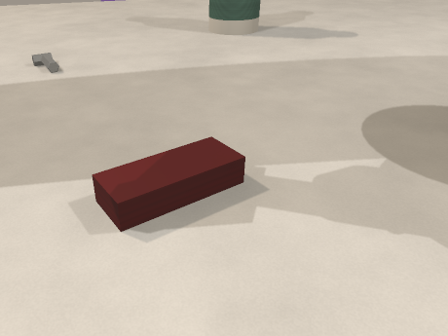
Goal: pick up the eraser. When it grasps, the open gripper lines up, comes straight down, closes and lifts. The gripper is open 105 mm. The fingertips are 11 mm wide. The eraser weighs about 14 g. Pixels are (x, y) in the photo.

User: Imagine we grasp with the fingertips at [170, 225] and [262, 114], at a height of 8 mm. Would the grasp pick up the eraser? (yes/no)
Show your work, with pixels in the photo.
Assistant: Way in: clear.
The fingers overlap it by 5 mm from their tips.
They meet a corner or a slope.
That's too steep for friction to hold.
Answer: no
